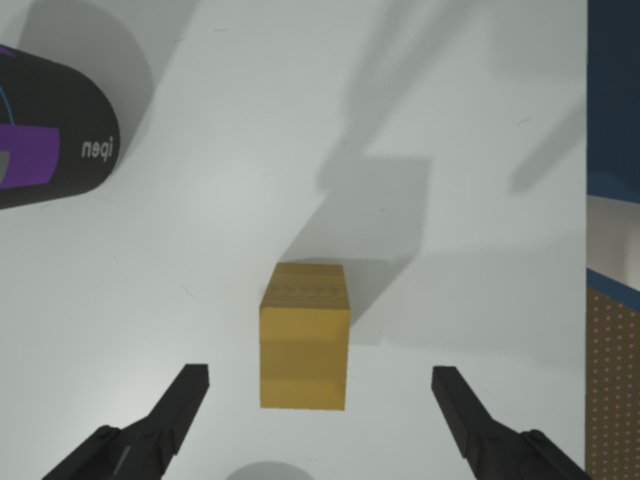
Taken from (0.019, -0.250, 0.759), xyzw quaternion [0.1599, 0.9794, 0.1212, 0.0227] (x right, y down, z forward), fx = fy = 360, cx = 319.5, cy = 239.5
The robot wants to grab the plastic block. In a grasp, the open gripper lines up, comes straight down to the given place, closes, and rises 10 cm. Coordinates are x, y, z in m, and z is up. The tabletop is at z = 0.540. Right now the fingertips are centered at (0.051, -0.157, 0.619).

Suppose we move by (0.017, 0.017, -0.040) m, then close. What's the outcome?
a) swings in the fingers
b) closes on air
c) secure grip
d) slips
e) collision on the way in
c
